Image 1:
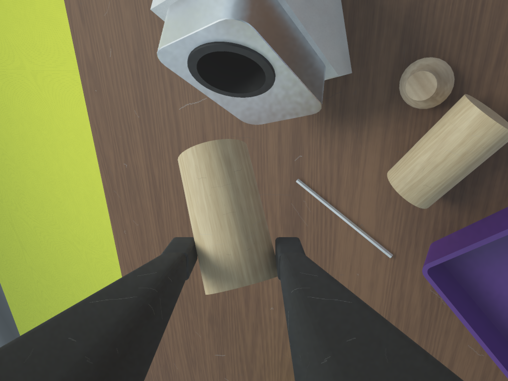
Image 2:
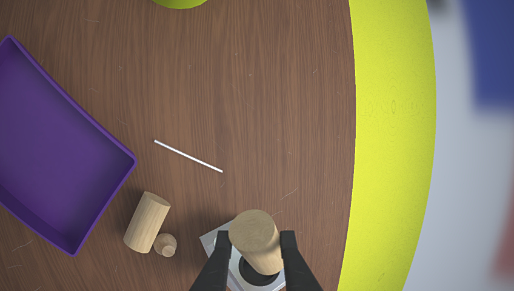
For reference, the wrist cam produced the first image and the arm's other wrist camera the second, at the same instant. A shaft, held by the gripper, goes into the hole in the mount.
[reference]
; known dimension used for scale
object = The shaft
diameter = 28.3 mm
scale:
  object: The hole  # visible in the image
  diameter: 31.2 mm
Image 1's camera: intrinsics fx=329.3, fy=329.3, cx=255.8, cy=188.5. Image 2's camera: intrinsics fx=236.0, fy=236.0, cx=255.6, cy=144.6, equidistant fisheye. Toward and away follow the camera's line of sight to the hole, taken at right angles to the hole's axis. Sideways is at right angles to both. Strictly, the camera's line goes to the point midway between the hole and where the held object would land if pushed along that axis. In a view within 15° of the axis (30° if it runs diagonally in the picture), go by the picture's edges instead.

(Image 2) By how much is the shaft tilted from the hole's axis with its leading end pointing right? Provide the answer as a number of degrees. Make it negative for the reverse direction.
+20

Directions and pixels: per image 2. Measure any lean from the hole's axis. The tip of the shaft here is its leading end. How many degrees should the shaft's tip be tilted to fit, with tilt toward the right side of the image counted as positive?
-20°

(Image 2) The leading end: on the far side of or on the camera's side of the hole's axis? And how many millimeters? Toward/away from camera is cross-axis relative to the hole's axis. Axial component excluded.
camera's side, 3.5 mm

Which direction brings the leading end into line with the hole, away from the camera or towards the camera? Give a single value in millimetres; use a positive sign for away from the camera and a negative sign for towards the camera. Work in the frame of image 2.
+3.5
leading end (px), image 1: (213, 154)
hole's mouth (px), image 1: (231, 74)
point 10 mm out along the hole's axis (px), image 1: (227, 94)
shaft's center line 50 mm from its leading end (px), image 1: (241, 278)
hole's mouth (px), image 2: (259, 266)
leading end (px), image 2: (268, 258)
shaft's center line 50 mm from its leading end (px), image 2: (252, 231)
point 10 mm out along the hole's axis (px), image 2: (261, 263)
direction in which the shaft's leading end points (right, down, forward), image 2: [0.24, 0.71, 0.66]
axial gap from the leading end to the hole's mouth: 40.2 mm
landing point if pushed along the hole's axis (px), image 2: (260, 270)
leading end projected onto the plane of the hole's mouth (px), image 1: (228, 68)

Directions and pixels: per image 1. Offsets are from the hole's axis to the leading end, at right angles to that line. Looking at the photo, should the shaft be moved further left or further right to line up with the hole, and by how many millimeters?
Further right, 1.6 mm

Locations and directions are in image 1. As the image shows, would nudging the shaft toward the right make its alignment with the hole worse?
No

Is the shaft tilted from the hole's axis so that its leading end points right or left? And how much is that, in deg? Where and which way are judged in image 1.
left, 22 deg

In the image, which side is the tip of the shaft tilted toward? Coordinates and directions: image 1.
Left
